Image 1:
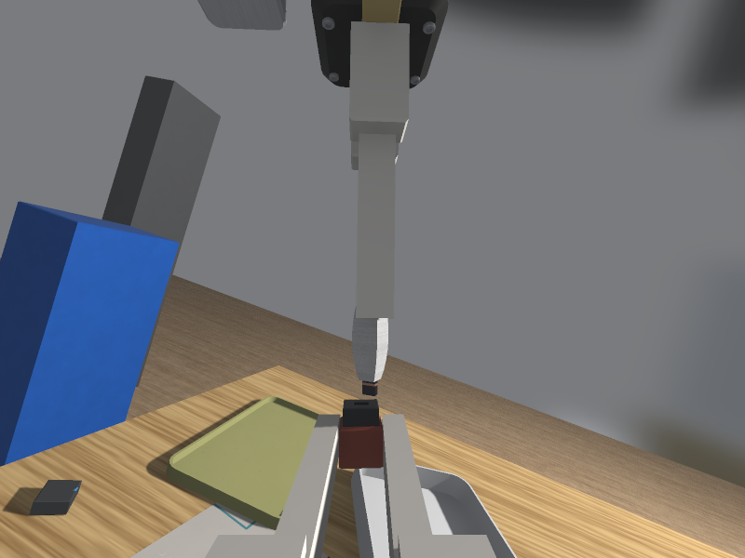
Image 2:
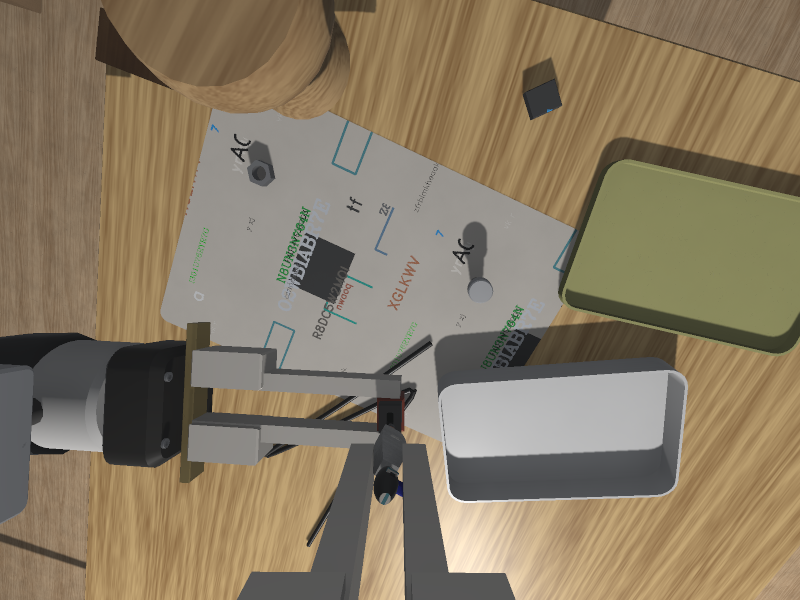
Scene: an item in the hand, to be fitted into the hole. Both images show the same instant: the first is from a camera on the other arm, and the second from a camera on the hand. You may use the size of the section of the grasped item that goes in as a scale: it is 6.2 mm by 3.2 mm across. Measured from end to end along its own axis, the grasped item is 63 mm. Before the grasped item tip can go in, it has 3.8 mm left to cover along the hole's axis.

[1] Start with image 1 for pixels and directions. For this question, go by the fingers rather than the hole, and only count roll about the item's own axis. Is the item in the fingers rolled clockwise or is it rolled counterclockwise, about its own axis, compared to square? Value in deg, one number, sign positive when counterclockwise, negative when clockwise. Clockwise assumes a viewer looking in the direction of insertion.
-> -28

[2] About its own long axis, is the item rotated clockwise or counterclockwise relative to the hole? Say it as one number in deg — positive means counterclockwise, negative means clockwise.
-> -28
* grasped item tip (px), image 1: (369, 394)
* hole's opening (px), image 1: (360, 403)
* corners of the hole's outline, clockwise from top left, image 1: (352, 402), (368, 401), (369, 404), (352, 405)
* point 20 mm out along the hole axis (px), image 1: (360, 356)
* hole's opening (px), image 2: (390, 419)
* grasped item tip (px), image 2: (389, 429)
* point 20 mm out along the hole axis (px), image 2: (388, 433)
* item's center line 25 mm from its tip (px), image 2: (388, 450)
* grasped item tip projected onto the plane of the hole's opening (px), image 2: (389, 426)
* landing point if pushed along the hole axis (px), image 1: (369, 403)
